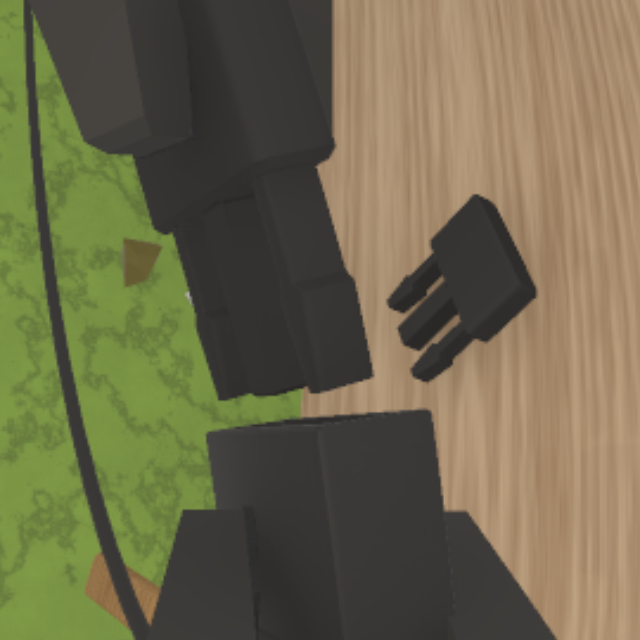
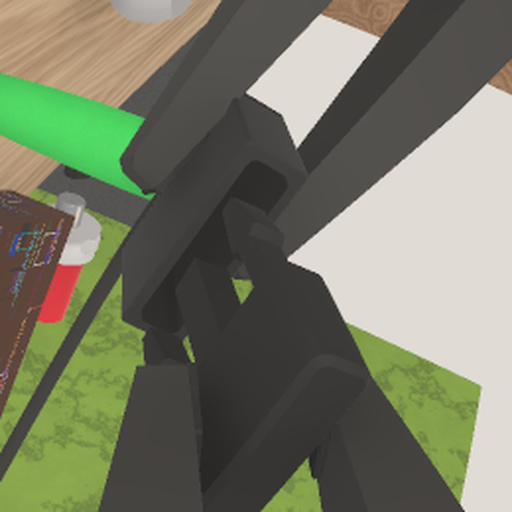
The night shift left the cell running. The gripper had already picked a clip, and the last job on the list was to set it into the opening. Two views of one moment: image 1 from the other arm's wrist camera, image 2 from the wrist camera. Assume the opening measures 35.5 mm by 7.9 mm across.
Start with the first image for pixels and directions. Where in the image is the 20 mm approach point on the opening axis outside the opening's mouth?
(273, 242)

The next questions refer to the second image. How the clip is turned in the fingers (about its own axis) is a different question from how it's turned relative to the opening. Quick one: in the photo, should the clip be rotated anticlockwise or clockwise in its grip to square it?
It should be rotated anticlockwise in its grip.

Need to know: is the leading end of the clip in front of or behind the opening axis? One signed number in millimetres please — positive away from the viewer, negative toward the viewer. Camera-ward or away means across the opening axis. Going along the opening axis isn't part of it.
2.5

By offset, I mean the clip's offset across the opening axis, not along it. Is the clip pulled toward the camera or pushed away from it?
pushed

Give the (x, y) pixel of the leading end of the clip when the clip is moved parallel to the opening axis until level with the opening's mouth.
(199, 266)

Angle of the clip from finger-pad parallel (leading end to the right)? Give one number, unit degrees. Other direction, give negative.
-7

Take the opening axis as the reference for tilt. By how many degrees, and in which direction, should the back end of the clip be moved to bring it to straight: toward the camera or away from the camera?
3°, toward the camera

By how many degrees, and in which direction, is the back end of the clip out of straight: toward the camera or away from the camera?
3°, away from the camera

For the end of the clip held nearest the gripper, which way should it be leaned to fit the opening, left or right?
left

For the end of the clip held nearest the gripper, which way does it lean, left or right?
right

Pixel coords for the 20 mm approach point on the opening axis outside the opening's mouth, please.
(222, 321)

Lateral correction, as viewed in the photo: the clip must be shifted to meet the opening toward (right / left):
Right

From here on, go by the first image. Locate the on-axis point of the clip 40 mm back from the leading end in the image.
(192, 54)

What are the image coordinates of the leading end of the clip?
(288, 390)

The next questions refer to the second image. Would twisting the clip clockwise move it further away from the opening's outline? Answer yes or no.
No

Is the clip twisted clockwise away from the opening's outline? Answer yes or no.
No

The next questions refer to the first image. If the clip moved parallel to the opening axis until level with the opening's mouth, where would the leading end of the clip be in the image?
(293, 422)

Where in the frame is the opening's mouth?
(302, 421)

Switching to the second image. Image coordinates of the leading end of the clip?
(200, 278)

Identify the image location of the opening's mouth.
(211, 252)
